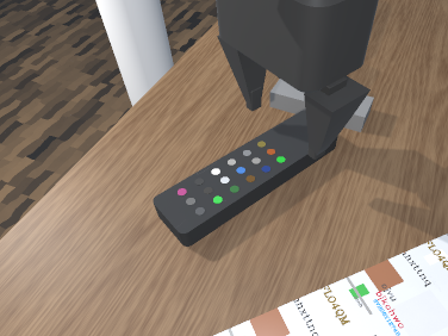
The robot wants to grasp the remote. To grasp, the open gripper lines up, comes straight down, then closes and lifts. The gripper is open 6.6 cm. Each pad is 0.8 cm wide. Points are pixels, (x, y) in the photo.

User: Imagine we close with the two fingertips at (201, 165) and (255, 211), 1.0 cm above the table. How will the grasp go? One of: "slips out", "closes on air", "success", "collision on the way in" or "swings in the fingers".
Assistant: success
